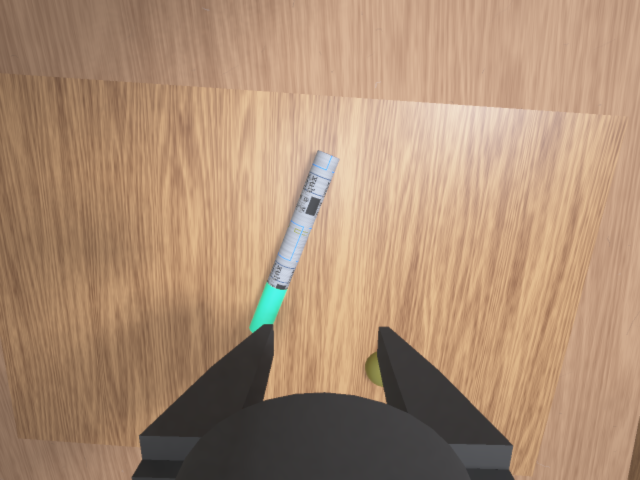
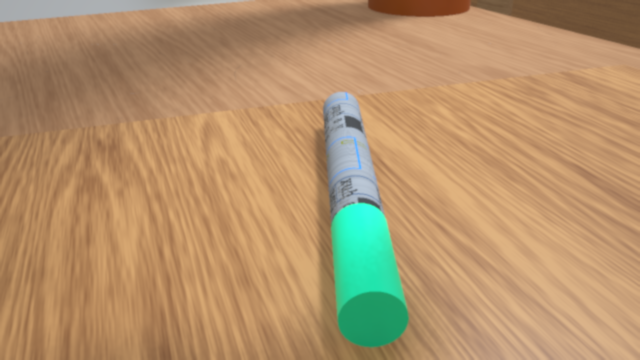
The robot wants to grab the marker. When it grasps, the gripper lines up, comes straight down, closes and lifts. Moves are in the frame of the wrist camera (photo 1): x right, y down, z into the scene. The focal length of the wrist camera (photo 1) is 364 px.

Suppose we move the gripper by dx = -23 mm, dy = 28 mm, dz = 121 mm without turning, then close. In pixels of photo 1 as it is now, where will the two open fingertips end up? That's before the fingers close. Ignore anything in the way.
(264, 332) and (323, 333)

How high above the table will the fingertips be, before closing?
2 mm

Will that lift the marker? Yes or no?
No

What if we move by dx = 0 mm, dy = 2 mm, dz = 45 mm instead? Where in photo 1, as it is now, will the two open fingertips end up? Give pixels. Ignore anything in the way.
(283, 321) and (365, 322)

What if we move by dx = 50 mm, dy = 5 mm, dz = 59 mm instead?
(367, 320) and (444, 321)
